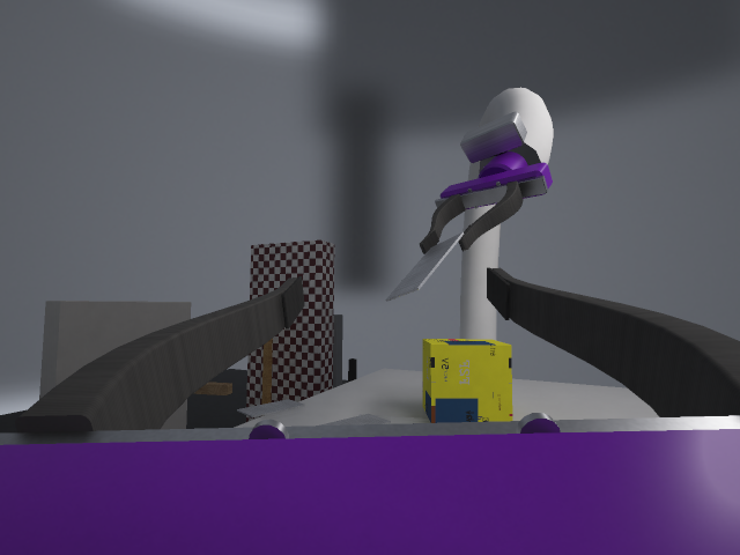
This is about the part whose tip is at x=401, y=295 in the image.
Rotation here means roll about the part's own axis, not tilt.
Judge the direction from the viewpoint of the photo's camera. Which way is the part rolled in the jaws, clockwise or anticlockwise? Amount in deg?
anticlockwise, 16°

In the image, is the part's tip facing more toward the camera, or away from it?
toward
